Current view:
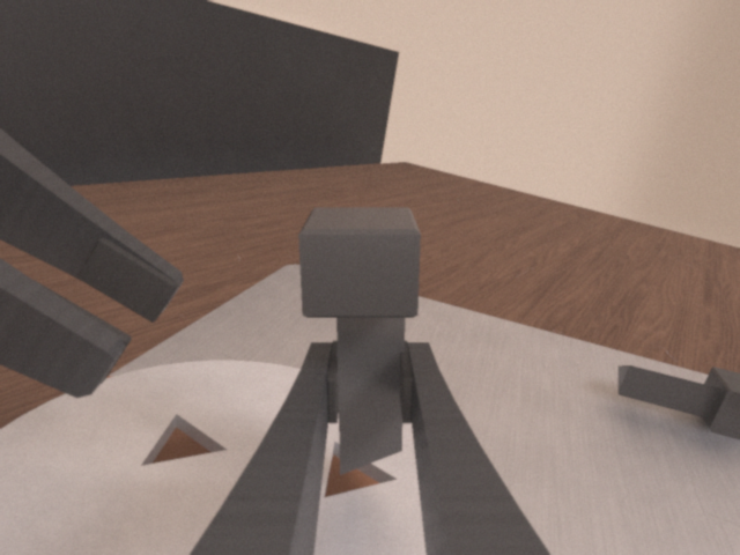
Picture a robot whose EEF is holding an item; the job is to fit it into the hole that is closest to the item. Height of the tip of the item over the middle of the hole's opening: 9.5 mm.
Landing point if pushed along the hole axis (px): [356, 479]
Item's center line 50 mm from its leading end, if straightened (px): [393, 287]
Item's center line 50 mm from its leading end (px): [361, 282]
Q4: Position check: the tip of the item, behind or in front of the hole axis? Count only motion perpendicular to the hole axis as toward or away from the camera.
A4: In front
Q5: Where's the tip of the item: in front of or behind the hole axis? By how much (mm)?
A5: In front, 3 mm
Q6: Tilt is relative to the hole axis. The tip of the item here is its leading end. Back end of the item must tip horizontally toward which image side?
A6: Right
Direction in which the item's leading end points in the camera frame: [0.00, 0.95, 0.32]
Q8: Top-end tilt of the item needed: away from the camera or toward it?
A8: The top end needs tilting 2° toward the camera.
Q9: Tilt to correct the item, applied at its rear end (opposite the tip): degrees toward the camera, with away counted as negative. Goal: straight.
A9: 2°
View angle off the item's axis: 52 degrees
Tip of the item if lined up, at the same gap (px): [357, 444]
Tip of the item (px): [362, 452]
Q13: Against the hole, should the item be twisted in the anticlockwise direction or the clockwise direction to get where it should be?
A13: clockwise
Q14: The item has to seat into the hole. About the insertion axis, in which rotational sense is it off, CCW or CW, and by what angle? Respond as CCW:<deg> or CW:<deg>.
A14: CCW:3
